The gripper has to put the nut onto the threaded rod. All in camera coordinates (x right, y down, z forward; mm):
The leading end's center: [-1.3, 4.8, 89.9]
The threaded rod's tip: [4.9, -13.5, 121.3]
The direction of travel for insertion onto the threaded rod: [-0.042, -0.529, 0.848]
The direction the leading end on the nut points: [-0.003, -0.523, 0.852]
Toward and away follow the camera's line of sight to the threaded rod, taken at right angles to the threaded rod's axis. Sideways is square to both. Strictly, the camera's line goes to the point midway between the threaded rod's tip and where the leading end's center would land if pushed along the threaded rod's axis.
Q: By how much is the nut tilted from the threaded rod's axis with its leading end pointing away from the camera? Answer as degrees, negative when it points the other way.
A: 1
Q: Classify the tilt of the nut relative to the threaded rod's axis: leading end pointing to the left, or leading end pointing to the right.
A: right
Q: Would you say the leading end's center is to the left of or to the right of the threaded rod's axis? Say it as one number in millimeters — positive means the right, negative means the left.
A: -7.6
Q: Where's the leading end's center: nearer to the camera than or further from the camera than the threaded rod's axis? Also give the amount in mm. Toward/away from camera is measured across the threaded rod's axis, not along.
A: 1.9 mm nearer
